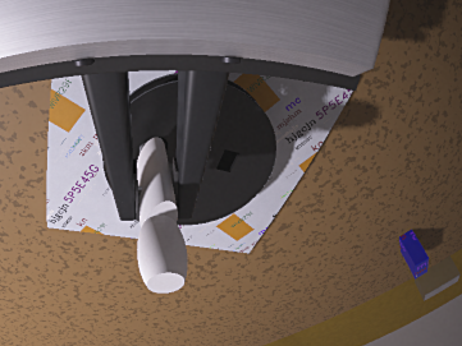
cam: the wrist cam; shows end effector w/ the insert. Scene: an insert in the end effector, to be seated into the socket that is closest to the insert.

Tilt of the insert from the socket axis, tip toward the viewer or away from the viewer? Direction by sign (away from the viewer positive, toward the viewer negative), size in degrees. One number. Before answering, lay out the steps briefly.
If it were straight, the insert would be seen about 31° from end-on
It's seen about 32° from end-on
Its back end leans 32 - 31 = 1° away from the viewer, so its tip points toward the viewer
So: -1
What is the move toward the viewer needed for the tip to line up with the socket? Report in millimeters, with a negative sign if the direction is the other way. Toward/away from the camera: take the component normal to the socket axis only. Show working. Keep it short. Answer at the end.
Tip at (149, 147), socket at (157, 146)
Gap along the axis ≈ 0.3 mm
Pushed straight in, it lands at (149, 147)
Its miss has a component of 0.4 px away from the viewer
Scale that way ≈ 1.76 px/mm
Offset = 0.4 / 1.76 = 0.2 mm
So: 0.2
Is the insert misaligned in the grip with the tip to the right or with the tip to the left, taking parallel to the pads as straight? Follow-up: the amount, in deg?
left, 2 degrees
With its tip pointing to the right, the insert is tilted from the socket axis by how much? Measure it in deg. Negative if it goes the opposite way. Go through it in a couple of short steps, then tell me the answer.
Tip at (149, 147)
50 mm back along its center line: (158, 222)
If it were straight, that would be at (154, 220)
The difference has a component of 4.1 px to the right
At about 2.8 px/mm, that's 4.1 / 2.8 = 1.5 mm
Its back end leans asin(1.5 / 50) = 2° that way, so its tip points to the left
So: -2
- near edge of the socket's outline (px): (156, 137)
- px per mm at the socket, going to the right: 2.1
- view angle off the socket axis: 31 degrees
